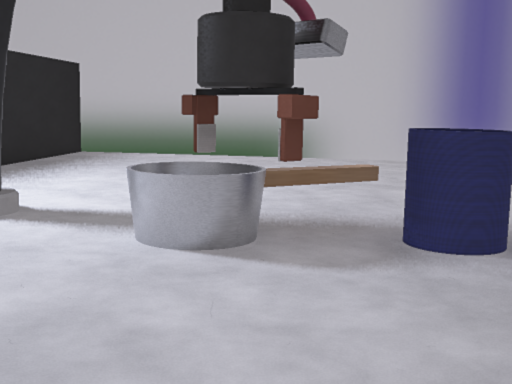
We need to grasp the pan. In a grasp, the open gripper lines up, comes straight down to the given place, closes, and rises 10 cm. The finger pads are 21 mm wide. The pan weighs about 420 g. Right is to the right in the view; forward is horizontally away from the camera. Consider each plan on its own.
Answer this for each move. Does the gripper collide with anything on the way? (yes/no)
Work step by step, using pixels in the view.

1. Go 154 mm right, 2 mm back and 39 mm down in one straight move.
Path of the gripper's tip: (244, 156) to (416, 203)
Height above the table: 65 mm to 26 mm
After 76 mm, a finger hits the mug at (408, 142).
Answer: yes

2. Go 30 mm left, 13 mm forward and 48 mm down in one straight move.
Path of the gripper's tip: (244, 156) to (211, 206)
Height above the table: 65 mm to 18 mm
After 21 mm, a finger hits the pan at (265, 169).
Answer: yes
